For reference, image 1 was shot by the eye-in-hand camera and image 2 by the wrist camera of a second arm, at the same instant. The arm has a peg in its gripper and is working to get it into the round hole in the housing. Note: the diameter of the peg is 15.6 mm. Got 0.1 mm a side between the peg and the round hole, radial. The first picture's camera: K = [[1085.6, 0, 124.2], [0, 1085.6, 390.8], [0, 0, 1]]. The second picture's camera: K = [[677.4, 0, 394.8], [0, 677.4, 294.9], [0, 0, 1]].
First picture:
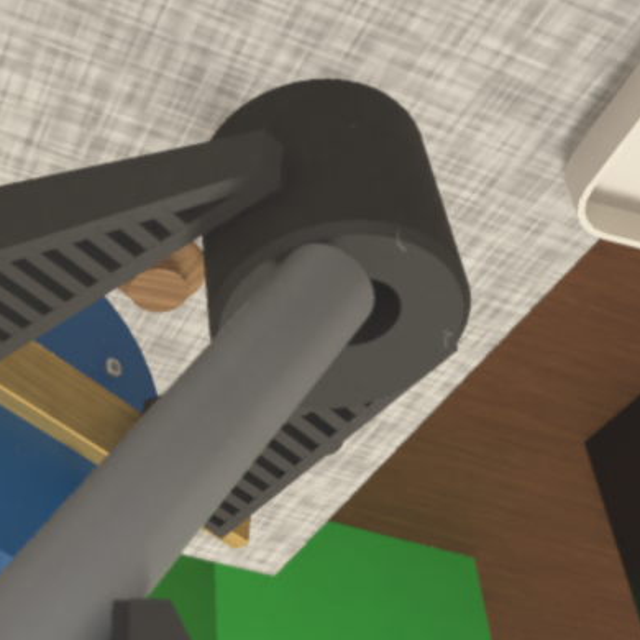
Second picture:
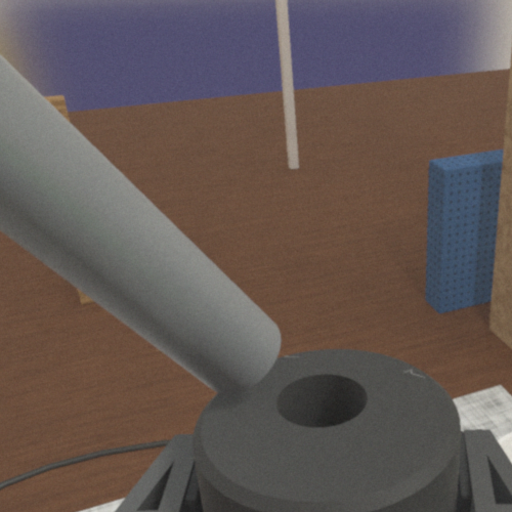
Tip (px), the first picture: (327, 286)
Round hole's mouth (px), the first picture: (354, 313)
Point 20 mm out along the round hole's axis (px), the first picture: (372, 400)
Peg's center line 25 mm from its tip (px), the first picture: (247, 381)
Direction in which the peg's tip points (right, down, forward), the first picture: [0.57, -0.60, 0.56]
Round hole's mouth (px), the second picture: (322, 399)
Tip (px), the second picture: (242, 354)
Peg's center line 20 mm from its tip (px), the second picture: (168, 290)
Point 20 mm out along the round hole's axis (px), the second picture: (315, 297)
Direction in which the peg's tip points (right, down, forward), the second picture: [0.40, 0.55, 0.73]
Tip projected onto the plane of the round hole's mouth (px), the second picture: (246, 387)
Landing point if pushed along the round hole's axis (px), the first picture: (322, 256)
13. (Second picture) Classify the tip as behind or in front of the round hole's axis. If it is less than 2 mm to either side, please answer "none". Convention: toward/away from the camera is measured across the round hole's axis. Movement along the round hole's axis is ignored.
Behind
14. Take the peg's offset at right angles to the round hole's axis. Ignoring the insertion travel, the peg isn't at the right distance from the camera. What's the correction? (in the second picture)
Bring it closer to the camera.
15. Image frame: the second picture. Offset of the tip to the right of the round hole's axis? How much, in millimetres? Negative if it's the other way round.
-13.0
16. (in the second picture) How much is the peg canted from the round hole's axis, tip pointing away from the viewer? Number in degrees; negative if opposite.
21
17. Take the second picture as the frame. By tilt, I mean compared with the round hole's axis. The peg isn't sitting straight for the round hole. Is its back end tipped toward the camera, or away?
Toward
